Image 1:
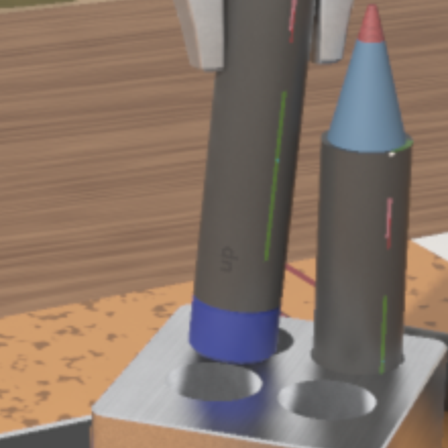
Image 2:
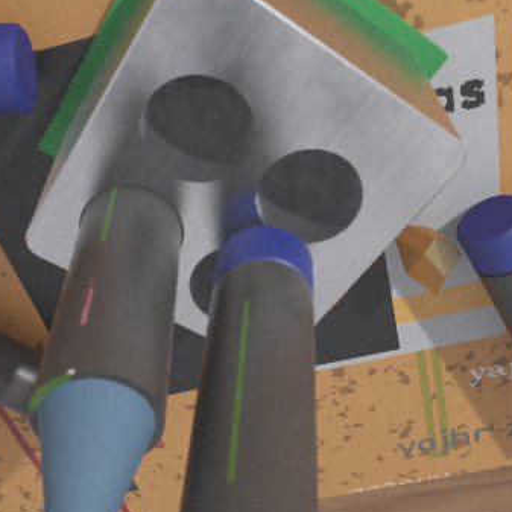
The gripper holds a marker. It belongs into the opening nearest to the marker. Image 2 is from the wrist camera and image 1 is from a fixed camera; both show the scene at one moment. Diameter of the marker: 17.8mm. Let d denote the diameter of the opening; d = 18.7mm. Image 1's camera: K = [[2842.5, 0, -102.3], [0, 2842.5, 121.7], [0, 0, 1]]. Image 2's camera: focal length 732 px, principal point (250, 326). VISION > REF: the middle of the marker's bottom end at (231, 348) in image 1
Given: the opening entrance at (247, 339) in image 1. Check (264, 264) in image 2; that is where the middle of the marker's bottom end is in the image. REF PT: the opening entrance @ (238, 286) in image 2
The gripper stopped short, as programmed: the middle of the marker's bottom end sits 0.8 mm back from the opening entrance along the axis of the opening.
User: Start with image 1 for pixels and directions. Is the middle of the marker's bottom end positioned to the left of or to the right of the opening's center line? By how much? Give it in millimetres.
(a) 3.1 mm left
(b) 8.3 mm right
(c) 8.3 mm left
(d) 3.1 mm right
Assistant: a

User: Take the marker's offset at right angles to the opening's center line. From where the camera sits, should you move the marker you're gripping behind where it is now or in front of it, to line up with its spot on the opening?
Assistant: Behind

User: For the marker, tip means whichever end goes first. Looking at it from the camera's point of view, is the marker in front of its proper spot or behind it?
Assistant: front

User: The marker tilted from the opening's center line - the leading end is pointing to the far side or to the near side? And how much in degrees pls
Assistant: 1° to the near side

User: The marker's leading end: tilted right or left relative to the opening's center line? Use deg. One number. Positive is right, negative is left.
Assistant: -4

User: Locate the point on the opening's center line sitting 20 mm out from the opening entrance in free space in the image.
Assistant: (250, 247)

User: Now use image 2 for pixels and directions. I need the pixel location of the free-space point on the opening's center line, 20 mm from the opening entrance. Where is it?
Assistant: (239, 357)

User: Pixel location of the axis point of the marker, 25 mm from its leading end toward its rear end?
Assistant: (259, 355)

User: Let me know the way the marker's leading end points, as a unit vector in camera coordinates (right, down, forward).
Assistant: [0.05, -0.64, 0.77]

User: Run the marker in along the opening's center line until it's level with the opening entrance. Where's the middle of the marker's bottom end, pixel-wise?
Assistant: (264, 261)

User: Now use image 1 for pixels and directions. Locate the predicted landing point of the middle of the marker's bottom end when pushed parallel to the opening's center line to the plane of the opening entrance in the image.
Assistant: (231, 352)
